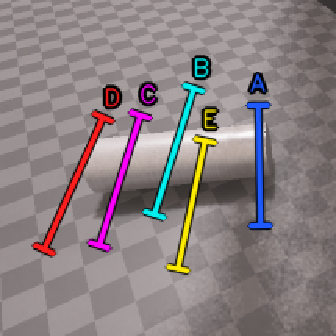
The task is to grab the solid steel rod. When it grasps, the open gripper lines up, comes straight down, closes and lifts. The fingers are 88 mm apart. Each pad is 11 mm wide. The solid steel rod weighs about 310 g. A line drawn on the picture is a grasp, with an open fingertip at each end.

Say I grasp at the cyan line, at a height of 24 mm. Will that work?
No.
